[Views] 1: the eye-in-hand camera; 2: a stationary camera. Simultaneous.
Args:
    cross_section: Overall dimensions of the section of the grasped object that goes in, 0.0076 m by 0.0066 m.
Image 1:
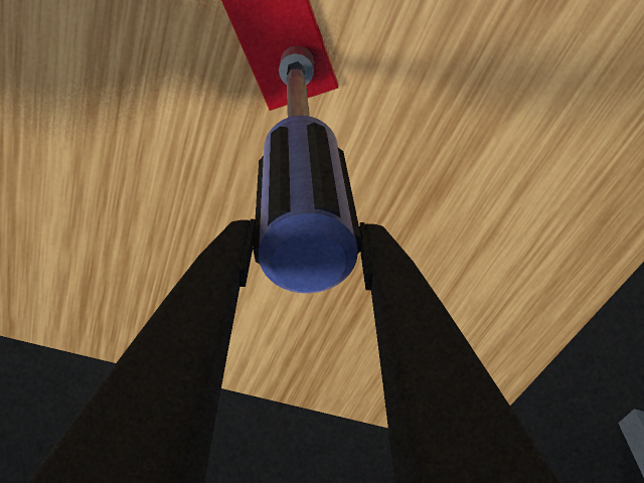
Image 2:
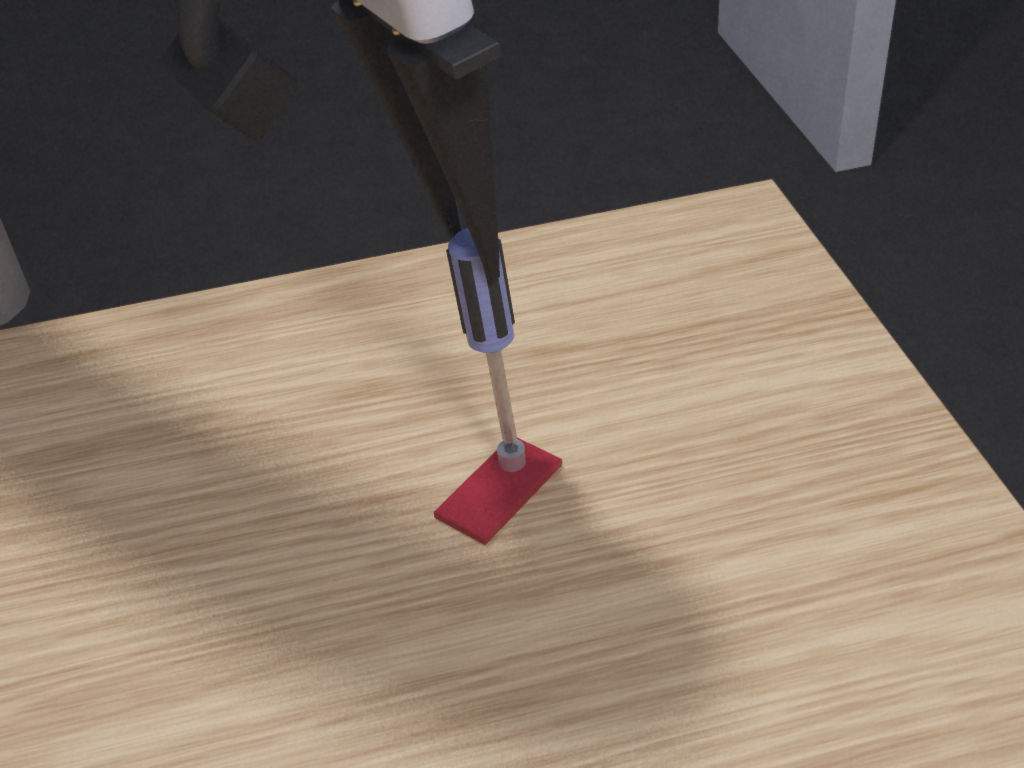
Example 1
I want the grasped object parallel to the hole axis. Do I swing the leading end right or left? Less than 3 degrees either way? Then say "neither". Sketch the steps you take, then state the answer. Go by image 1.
Leading end at [295, 76]
50 mm back along its center line: [299, 128]
If it were straight, that would be at [287, 132]
The difference has a component of 10.9 px right
At about 3.02 px/mm, that's 10.9 / 3.02 = 3.6 mm
Its tail end leans asin(3.6 / 50) = 4° that way, so its leading end points left
Final answer: right

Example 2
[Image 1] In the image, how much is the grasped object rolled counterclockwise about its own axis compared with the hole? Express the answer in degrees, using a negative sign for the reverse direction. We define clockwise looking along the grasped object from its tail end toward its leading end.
-22

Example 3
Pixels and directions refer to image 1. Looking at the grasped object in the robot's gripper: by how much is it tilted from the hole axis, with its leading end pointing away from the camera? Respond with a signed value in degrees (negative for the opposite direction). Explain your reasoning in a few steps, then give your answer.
If it were straight, the grasped object would be seen about 21° from end-on
It's seen about 19° from end-on
Its tail end leans 21 - 19 = 2° toward the camera, so its leading end points away from the camera
Final answer: 2
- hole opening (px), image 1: [296, 71]
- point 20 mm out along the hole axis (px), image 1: [293, 90]
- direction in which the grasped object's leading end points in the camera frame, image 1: [-0.06, -0.58, 0.81]
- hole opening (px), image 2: [510, 448]
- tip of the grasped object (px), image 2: [510, 439]
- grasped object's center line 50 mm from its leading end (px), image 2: [495, 364]
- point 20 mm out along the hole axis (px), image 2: [508, 420]
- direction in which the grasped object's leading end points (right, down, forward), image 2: [0.14, 0.77, 0.63]
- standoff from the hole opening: 6.0 mm
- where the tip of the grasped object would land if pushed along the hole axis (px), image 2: [510, 447]
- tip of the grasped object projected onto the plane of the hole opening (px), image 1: [296, 71]

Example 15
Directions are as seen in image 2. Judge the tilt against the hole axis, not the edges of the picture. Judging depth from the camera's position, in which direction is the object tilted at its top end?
Away from the camera's position

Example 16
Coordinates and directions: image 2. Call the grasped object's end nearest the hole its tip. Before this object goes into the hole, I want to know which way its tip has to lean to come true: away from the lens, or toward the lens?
Away from the lens
